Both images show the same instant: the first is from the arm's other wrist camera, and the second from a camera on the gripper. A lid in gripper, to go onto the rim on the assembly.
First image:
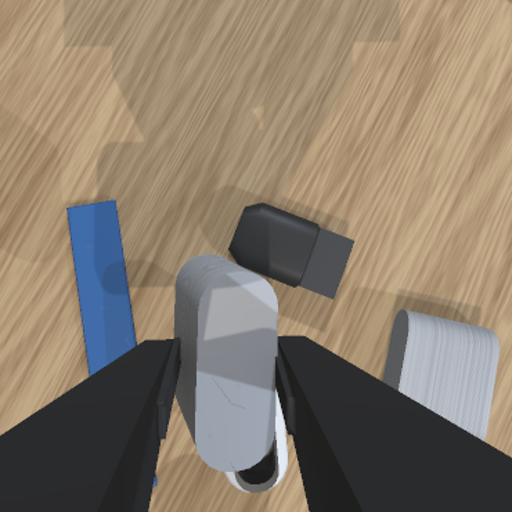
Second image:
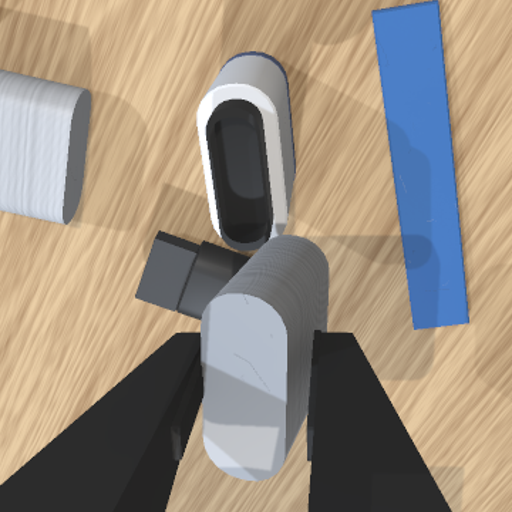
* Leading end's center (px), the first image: (206, 332)
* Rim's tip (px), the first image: (252, 424)
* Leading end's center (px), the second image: (291, 317)
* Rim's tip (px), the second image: (239, 182)
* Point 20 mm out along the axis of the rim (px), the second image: (228, 215)
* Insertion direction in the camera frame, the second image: [0.03, -0.40, 0.92]
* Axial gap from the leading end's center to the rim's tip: 15.1 mm
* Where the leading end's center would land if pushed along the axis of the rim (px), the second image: (295, 286)
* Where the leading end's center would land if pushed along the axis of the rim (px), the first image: (207, 324)
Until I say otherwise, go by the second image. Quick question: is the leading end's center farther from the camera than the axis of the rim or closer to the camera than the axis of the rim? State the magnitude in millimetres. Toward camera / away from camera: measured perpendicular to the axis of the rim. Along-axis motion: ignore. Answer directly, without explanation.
Farther, 26.6 mm
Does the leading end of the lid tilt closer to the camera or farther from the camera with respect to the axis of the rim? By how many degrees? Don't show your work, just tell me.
Farther, 3 degrees
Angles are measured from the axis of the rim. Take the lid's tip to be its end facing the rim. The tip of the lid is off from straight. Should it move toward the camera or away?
toward
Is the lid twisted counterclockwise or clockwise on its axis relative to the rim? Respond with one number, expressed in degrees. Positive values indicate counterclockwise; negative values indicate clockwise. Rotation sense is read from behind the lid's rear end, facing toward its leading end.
-5
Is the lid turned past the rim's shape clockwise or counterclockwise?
clockwise
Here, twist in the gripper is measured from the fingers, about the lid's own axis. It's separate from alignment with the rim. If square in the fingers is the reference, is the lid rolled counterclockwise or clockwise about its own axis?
Clockwise
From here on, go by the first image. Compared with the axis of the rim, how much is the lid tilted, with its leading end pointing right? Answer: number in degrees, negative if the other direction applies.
-14
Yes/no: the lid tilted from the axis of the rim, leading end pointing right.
No
